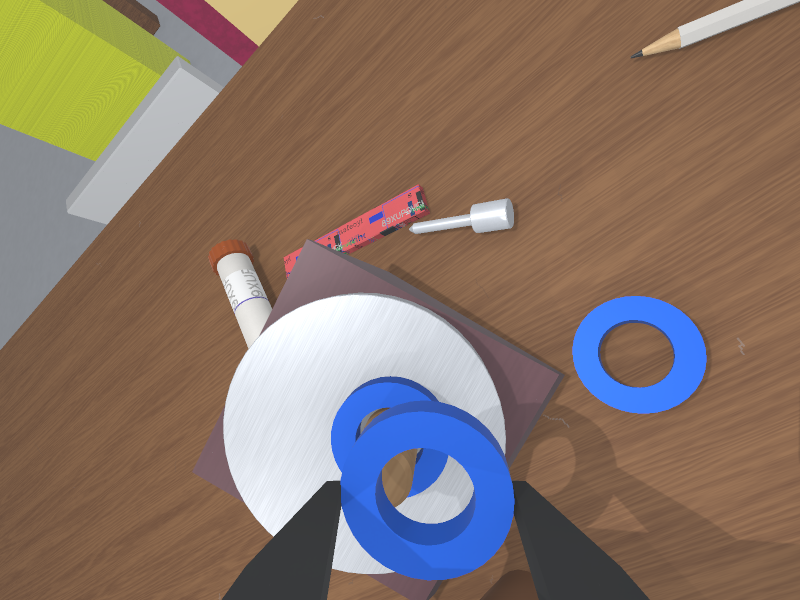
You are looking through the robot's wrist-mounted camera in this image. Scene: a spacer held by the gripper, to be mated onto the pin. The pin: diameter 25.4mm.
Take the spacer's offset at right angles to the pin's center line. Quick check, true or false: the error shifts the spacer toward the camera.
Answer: True

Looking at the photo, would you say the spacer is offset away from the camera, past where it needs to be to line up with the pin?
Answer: No
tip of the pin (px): [377, 480]
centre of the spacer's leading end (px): [427, 479]
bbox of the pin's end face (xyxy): [348, 451, 406, 508]
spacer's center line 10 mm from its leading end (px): [424, 495]
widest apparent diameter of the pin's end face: 60 px
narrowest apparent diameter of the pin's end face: 56 px
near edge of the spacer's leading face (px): [443, 402]
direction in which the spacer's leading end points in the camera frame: [0.14, -0.07, 0.99]

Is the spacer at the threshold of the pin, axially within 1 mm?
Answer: no
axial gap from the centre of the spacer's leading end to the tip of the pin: 10 mm
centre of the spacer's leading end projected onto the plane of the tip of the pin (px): [428, 464]
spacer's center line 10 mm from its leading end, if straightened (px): [426, 495]
